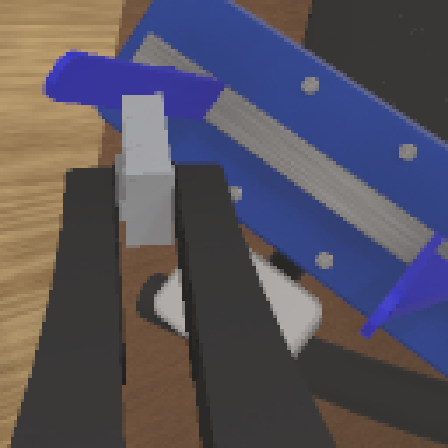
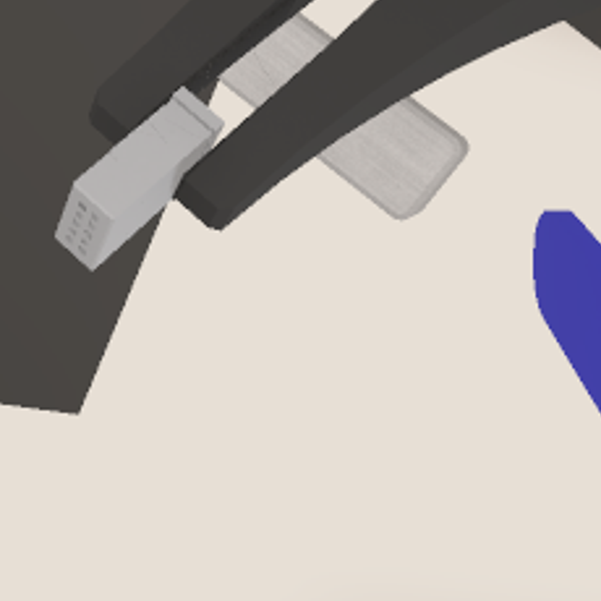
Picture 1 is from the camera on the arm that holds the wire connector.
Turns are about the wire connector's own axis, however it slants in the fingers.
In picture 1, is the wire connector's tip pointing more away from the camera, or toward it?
away

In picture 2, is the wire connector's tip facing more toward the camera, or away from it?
toward
